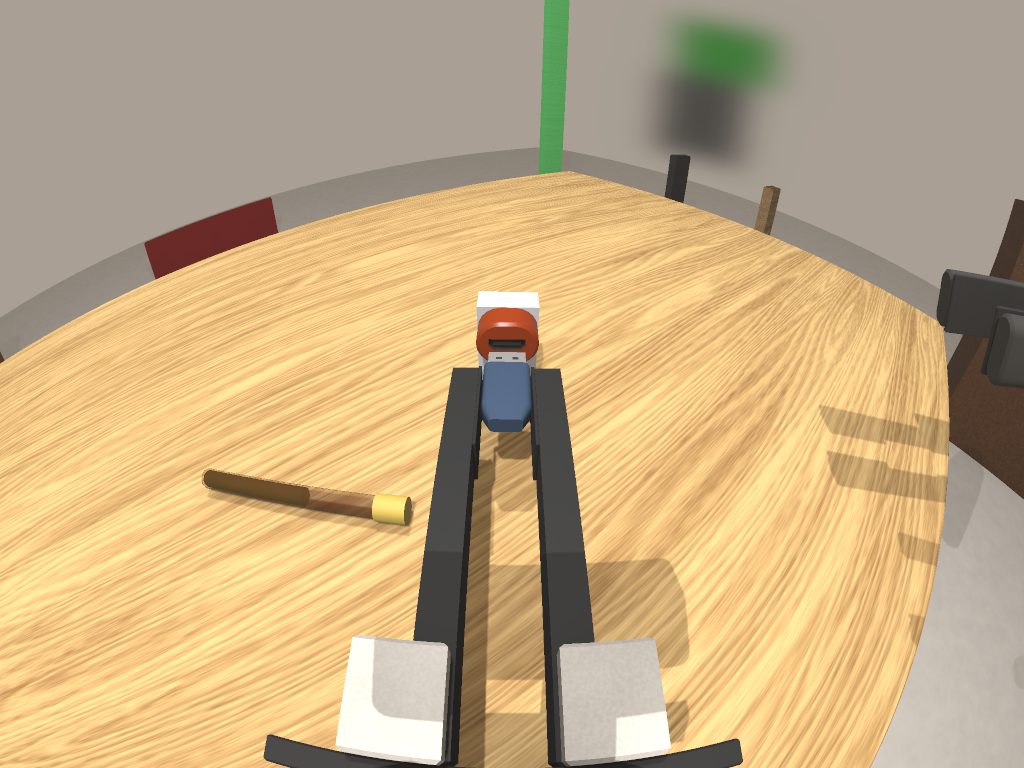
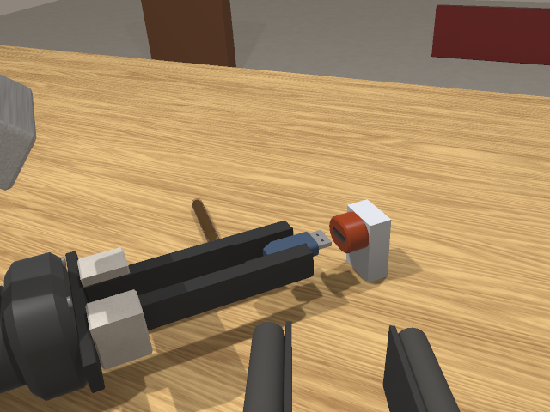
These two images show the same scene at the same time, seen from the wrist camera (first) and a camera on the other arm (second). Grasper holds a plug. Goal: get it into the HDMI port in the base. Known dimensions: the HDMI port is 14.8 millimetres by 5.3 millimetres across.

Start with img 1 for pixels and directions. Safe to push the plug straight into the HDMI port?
Yes. It's lined up and straight, so slide it straight in.
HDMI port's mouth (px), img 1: (506, 344)
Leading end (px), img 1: (507, 356)
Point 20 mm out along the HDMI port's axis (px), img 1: (506, 375)
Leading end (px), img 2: (326, 238)
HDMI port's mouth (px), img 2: (338, 234)
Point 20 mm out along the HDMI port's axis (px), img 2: (308, 244)
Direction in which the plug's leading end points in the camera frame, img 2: [0.92, -0.25, 0.31]
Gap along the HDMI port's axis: 8 mm
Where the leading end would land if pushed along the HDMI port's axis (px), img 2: (338, 235)
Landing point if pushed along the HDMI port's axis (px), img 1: (507, 344)
